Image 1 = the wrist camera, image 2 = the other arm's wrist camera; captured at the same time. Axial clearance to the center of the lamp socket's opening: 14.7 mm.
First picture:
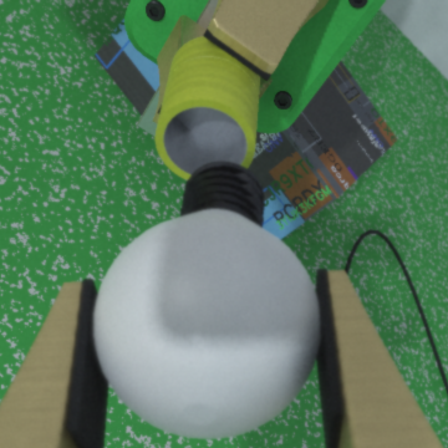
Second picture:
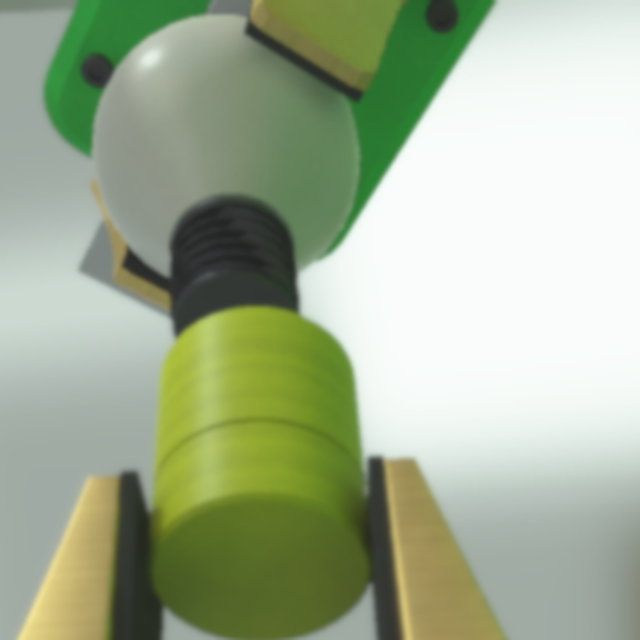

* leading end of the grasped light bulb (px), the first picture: (225, 193)
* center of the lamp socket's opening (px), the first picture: (205, 144)
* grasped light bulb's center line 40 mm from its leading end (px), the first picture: (204, 366)
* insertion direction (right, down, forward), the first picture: [-0.01, -0.75, 0.66]
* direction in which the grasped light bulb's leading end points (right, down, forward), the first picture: [-0.01, -0.72, 0.69]
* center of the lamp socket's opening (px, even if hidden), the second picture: (258, 387)
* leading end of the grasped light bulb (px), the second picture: (236, 327)
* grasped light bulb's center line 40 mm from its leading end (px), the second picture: (225, 125)
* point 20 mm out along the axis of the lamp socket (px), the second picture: (256, 264)
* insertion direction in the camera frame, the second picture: [0.08, 0.75, -0.66]
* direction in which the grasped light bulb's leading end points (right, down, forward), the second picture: [0.12, 0.76, -0.64]
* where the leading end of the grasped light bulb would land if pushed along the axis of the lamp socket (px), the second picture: (236, 420)
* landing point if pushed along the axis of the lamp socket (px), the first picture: (230, 144)
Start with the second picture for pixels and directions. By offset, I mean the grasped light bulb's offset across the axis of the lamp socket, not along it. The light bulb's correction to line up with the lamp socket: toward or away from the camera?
Toward
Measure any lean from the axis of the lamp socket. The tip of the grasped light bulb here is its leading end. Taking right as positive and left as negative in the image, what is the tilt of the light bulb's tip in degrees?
2.0°
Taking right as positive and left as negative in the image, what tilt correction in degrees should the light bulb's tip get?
-2.0°
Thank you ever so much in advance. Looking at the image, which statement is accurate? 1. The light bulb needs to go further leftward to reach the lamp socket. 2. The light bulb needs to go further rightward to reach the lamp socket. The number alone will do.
2
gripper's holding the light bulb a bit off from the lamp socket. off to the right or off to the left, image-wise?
to the left
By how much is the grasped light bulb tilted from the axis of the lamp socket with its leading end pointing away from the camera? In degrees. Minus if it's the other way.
0.9
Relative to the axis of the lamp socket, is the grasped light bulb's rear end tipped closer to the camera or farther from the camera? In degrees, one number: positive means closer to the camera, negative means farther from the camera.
0.9
